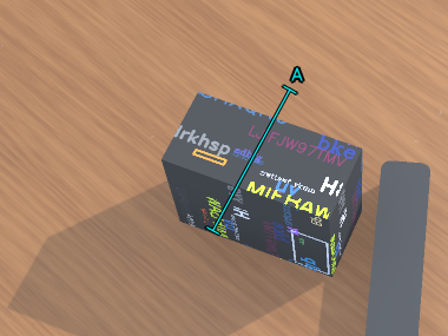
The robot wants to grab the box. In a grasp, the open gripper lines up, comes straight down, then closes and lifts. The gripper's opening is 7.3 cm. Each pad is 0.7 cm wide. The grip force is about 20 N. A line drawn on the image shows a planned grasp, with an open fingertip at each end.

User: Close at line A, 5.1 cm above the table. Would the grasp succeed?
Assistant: Yes
